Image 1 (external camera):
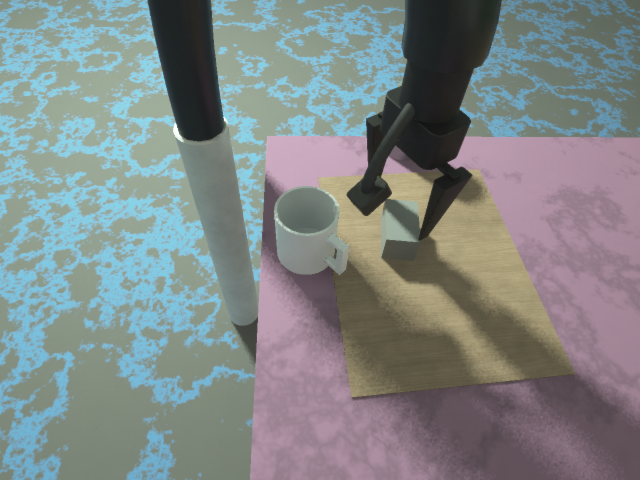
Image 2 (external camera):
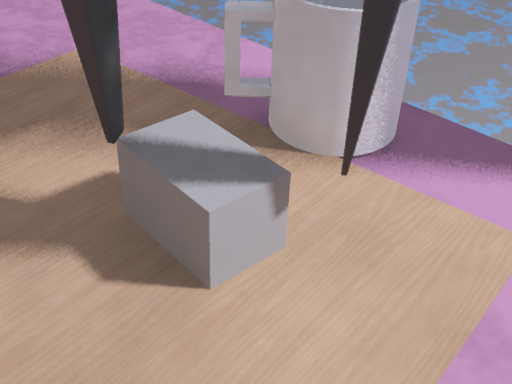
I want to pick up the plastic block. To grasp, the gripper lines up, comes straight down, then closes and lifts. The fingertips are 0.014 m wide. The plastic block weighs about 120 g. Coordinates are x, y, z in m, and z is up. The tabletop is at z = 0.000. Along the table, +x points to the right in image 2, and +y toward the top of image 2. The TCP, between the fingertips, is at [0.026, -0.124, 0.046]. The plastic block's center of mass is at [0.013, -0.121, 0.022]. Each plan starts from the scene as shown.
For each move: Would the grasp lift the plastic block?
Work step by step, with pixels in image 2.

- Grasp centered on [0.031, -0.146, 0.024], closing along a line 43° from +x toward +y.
Open fingertips: [140, 277] and [316, 180]
Their height above the table: 0.024 m
Way in: clear.
The fingers overlap it by 0.019 m from their tips.
Width at the pads: 0.044 m
Once gripped, the pads press on it head-on.
Weight: about 120 g
Center of mass: [201, 193], 0.032 m horizontally from the middle of where it's gripped
The pads can hold that.
Answer: Yes

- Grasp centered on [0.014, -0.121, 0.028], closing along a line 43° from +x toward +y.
Open fingertips: [107, 226] and [279, 143]
Their height above the table: 0.028 m
Way in: clear.
The fingers overlap it by 0.015 m from their tips.
Width at the pads: 0.045 m
Once gripped, the pads press on it head-on.
Weight: about 120 g
Center of mass: [201, 193], 0.001 m horizontally from the middle of where it's gripped
The pads can hold that.
Answer: Yes

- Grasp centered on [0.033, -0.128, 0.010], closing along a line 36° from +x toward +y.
Open fingertips: [146, 264] and [323, 188]
Their height above the table: 0.010 m
Way in: clear.
The fingers overlap it by 0.034 m from their tips.
Width at the pads: 0.047 m
Once gripped, the pads press on it about 5° from head-on.
Weight: about 120 g
Center of mass: [201, 193], 0.017 m horizontally from the middle of where it's gripped
The pads can hold that.
Answer: Yes

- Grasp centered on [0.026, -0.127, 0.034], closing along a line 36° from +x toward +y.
Open fingertips: [126, 218] and [314, 145]
Their height above the table: 0.034 m
Way in: clear.
The fingers overlap it by 0.009 m from their tips.
Width at the pads: 0.046 m
Once gripped, the pads press on it about 5° from head-on.
Weight: about 120 g
Center of mass: [201, 193], 0.012 m horizontally from the middle of where it's gripped
The pads can hold that.
Answer: Yes

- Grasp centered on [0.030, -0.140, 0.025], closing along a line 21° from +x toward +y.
Open fingertips: [120, 236] and [338, 191]
Their height above the table: 0.025 m
Way in: clear.
The fingers overlap it by 0.018 m from their tips.
Width at the pads: 0.051 m
Once gripped, the pads press on it about 10° from head-on.
Weight: about 120 g
Center of mass: [201, 193], 0.026 m horizontally from the middle of where it's gripped
The pads can hold that.
Answer: Yes
